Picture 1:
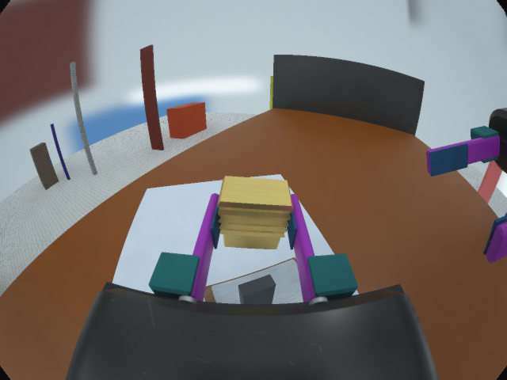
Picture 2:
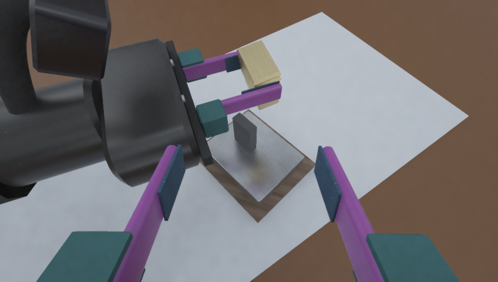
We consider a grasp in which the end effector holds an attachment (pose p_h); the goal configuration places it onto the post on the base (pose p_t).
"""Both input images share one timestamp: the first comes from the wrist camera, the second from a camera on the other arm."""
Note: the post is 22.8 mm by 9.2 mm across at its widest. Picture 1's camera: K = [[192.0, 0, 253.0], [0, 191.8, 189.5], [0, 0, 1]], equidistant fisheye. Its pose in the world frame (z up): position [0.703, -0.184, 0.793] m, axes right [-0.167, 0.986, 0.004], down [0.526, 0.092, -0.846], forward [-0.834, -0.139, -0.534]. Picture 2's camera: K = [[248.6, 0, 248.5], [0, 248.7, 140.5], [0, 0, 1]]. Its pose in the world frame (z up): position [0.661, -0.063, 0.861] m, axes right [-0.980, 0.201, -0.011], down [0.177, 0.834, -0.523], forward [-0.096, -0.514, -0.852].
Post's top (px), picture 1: x=257, y=285
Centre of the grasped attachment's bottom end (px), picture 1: x=250, y=236
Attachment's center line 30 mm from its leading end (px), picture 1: x=255, y=200
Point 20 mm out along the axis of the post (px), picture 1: x=257, y=268
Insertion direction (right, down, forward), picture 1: [0.00, 0.85, 0.53]
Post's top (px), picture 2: x=244, y=122
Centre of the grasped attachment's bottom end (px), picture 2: x=261, y=91
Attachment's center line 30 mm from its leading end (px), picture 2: x=258, y=66
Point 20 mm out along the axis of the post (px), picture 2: x=243, y=108
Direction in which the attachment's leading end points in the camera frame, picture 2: [0.12, 0.41, 0.90]
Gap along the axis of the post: 28.2 mm
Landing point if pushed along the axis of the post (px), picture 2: x=260, y=113
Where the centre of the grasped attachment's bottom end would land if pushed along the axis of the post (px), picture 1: x=251, y=263
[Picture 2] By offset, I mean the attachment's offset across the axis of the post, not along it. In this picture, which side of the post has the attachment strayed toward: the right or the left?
It has strayed toward the right.
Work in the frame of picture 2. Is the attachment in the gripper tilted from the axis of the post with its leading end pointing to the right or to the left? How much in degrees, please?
Right, 6°
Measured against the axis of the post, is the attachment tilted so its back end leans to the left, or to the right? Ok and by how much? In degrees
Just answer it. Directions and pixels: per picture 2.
Left, 6°
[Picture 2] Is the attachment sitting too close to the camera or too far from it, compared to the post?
Too far
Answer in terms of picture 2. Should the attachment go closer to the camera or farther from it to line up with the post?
Closer
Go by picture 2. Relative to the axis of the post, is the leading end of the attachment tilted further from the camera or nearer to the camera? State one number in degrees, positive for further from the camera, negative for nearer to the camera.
7
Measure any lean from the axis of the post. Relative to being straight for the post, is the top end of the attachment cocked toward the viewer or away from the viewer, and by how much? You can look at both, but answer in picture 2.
Toward the viewer, 7°
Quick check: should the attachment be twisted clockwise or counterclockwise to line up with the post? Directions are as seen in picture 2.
counterclockwise
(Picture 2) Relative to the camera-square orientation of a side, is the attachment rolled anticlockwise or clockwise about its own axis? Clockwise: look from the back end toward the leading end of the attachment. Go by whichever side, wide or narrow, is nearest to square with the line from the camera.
Anticlockwise
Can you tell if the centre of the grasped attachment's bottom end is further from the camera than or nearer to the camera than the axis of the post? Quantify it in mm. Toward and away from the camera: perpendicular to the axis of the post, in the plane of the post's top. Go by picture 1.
Further, 17.5 mm
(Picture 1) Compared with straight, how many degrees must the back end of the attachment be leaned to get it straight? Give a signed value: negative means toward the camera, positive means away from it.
+8°
